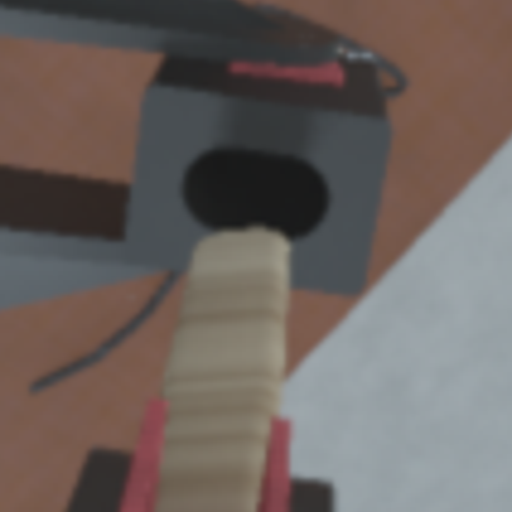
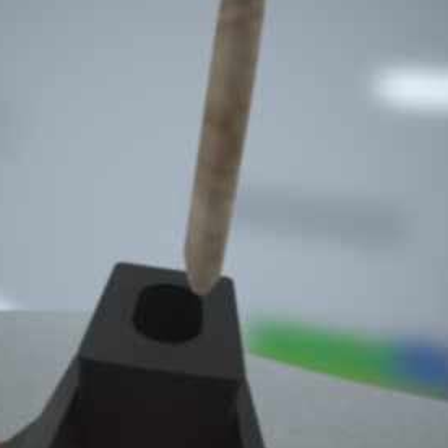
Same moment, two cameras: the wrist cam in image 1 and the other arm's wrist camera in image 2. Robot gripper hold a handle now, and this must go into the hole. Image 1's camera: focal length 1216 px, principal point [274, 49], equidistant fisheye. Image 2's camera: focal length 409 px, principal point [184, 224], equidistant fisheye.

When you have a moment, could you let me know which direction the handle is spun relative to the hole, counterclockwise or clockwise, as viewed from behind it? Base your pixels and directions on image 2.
Counterclockwise
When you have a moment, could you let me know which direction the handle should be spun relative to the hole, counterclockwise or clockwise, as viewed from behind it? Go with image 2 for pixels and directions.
Clockwise
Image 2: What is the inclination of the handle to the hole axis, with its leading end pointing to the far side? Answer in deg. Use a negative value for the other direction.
0
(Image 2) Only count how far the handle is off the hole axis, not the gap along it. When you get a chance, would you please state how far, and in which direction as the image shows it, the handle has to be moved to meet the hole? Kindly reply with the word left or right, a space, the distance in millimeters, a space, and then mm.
left 4 mm
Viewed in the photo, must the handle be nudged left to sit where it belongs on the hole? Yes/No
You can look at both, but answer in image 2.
Yes
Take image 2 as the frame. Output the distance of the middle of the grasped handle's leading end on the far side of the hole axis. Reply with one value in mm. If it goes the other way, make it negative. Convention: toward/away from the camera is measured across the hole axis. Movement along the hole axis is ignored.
-1
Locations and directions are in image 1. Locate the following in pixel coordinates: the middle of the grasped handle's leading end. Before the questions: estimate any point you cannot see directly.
[242, 240]
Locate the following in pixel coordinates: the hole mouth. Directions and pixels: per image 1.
[255, 194]
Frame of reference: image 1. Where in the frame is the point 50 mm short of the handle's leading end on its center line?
[214, 440]
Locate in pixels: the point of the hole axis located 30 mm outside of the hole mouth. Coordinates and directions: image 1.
[243, 284]
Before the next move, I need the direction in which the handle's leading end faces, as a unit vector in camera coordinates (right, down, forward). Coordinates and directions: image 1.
[0.03, -0.21, 0.98]
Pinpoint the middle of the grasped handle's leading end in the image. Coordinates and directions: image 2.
[197, 284]
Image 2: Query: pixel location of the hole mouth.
[169, 310]
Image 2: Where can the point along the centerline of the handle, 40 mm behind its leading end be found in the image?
[236, 39]
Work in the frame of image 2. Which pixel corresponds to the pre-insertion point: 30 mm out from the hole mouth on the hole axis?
[192, 142]
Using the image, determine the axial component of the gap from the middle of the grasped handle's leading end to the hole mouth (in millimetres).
7 mm
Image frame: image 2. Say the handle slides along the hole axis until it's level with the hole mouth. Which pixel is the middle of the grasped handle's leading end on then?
[192, 315]
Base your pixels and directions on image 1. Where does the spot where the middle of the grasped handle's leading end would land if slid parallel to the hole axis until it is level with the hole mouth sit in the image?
[245, 222]
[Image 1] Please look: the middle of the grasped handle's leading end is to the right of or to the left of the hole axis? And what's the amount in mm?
Left, 1 mm
